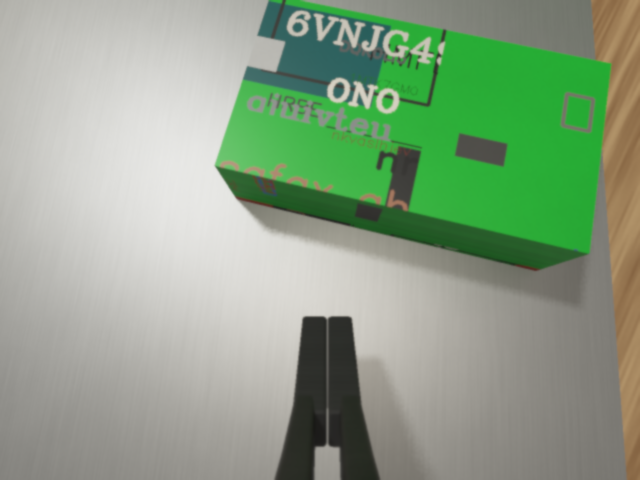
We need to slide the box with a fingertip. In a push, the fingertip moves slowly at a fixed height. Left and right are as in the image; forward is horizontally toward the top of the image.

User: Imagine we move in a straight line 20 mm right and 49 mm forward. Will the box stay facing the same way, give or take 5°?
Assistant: Yes

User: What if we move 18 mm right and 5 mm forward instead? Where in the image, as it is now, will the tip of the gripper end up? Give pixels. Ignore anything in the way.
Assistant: (393, 309)

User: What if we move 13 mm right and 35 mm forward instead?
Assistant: (371, 209)
